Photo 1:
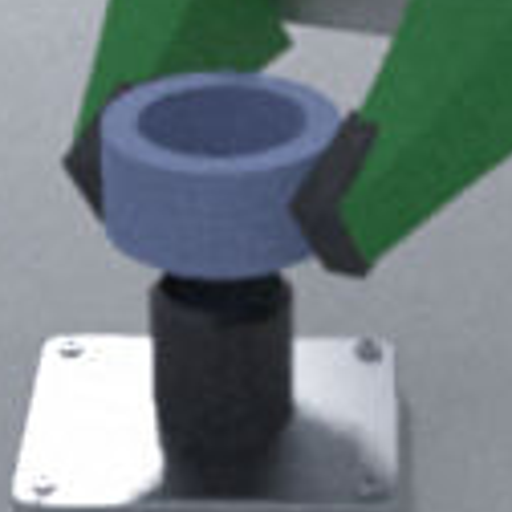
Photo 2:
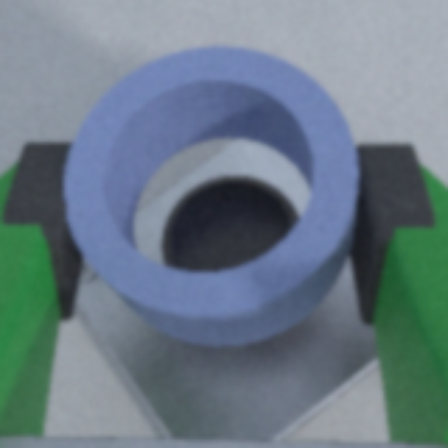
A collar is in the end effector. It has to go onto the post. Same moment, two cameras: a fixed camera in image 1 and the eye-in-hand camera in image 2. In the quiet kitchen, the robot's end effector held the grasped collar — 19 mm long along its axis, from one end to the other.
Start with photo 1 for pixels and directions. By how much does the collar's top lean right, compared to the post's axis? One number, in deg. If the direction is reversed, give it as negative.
0.1
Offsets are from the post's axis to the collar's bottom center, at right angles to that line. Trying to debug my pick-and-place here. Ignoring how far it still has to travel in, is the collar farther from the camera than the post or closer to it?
Farther
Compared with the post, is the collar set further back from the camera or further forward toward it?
Further back
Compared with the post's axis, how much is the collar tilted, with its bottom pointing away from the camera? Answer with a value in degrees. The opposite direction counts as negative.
0.1
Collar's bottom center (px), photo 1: (223, 222)
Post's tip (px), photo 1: (220, 282)
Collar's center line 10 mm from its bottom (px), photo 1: (222, 170)
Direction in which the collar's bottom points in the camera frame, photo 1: [0.01, 0.94, 0.34]
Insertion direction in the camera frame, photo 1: [0.02, 0.94, 0.34]
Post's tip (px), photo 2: (230, 236)
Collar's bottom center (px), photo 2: (223, 220)
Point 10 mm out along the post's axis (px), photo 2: (224, 216)
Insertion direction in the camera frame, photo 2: [0.16, 0.37, 0.91]
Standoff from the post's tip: 11.3 mm
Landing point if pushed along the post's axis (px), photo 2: (231, 242)
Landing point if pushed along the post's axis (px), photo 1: (224, 280)
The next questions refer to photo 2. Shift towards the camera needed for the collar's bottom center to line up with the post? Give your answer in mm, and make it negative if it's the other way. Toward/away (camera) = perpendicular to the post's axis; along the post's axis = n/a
-1.0
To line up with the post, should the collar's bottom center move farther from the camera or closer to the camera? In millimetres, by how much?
1.0 mm farther
